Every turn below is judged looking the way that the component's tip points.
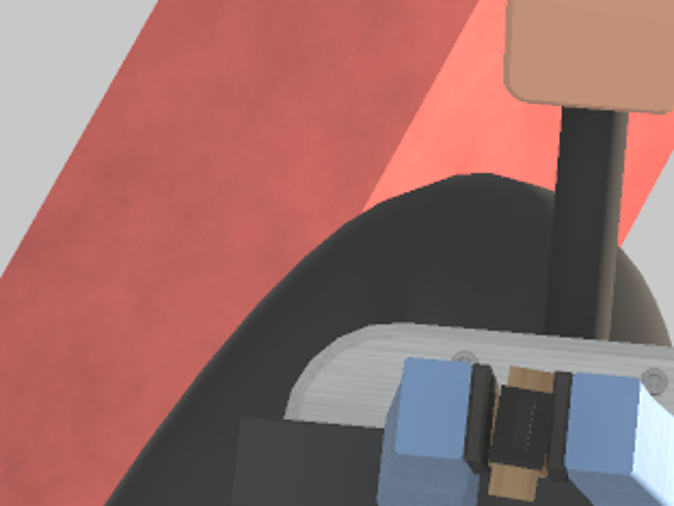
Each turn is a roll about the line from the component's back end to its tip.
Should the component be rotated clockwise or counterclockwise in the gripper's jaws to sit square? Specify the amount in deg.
4° clockwise
